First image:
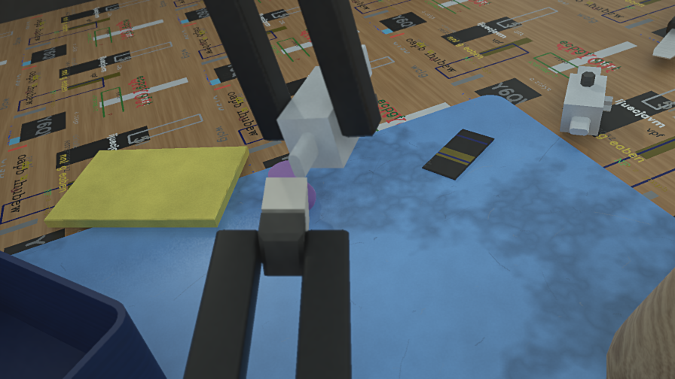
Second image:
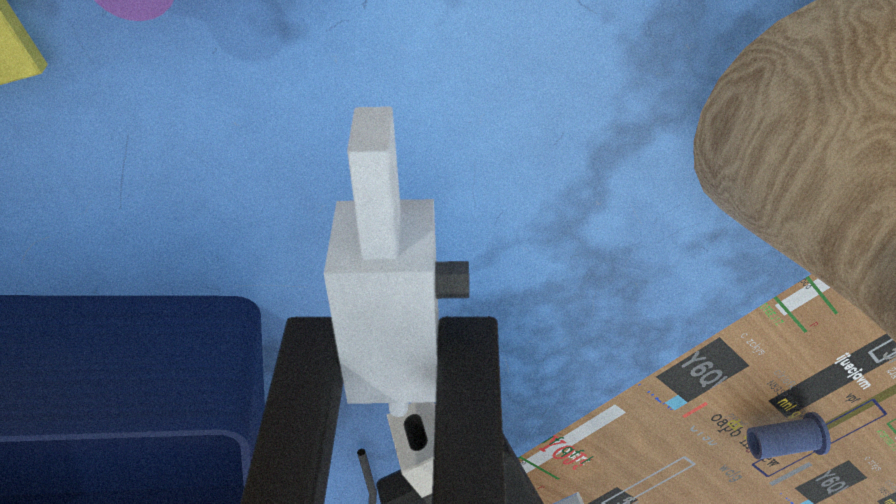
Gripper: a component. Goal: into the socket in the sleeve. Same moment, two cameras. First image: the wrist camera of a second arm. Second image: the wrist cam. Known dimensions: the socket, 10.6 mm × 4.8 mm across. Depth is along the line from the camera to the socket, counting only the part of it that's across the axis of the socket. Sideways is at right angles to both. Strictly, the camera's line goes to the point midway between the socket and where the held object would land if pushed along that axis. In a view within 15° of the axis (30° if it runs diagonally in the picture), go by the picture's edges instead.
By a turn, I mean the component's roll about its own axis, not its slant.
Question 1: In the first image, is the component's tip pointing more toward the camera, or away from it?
toward
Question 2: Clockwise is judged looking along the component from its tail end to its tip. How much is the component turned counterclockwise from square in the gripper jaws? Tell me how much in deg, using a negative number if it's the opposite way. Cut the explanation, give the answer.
+1.4
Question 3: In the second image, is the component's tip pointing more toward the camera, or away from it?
away
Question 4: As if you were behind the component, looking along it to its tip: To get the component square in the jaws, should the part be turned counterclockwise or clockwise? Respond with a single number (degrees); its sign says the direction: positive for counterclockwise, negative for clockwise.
-1.4
